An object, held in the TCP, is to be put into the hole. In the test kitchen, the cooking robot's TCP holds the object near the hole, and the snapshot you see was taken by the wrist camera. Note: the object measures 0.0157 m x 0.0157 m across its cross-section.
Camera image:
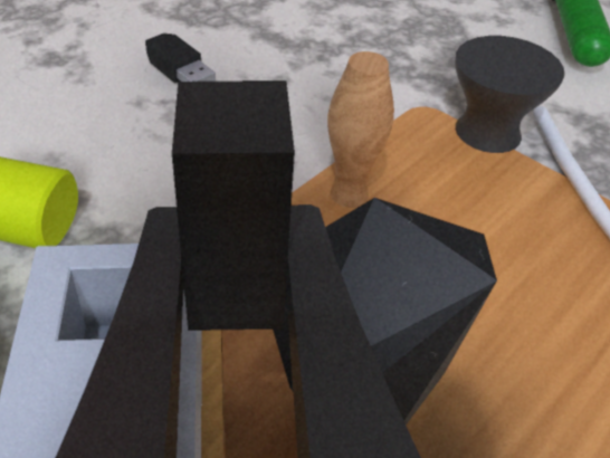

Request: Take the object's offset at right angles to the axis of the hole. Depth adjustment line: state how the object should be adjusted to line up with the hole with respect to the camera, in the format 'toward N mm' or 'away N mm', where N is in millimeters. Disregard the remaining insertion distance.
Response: away 8.5 mm
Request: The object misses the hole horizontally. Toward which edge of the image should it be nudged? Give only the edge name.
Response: left
